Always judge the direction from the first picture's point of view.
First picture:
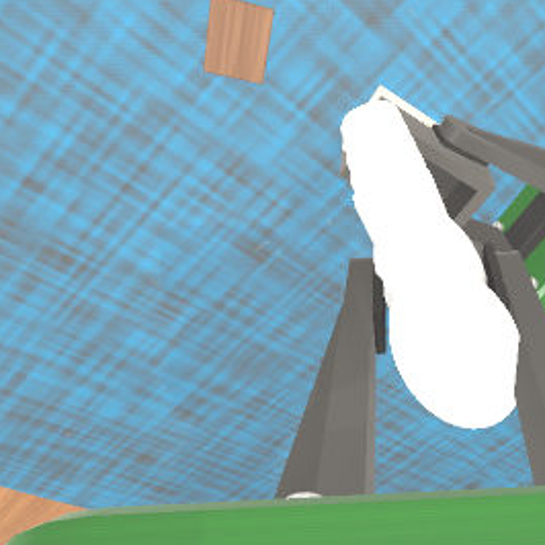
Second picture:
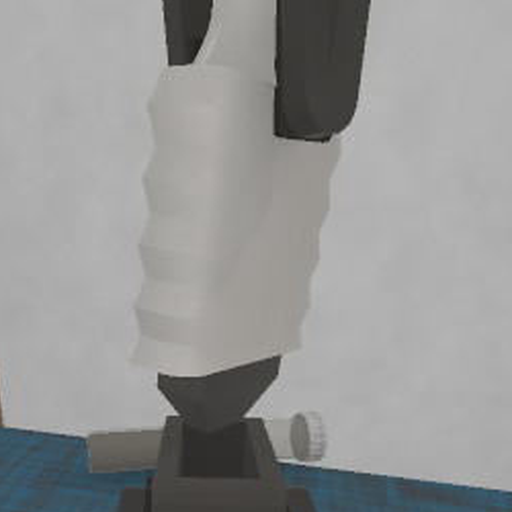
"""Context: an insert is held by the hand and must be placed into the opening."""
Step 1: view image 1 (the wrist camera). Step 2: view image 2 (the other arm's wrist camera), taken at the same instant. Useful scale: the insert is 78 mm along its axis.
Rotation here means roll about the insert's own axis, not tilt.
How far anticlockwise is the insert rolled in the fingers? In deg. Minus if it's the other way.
19.8
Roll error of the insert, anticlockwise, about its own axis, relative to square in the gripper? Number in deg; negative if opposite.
19.8
